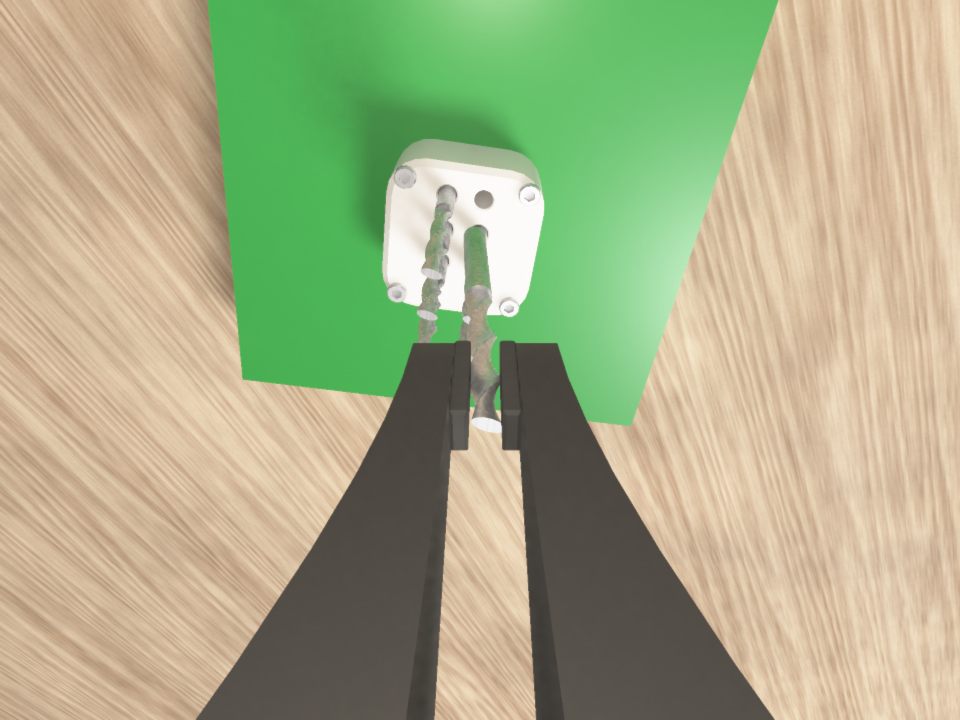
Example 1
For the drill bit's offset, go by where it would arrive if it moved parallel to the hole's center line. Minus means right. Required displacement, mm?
-1.8 mm
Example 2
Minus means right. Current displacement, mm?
1.8 mm
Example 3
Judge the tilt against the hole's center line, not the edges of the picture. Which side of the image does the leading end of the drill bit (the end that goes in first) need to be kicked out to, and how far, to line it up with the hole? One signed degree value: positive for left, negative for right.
-3°
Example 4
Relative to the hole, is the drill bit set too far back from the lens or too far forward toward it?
Too far forward toward the lens, 6.6 mm.
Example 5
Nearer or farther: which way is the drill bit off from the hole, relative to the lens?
Nearer
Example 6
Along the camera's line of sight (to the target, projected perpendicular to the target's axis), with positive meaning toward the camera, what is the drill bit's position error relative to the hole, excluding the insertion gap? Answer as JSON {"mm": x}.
{"mm": 6.6}
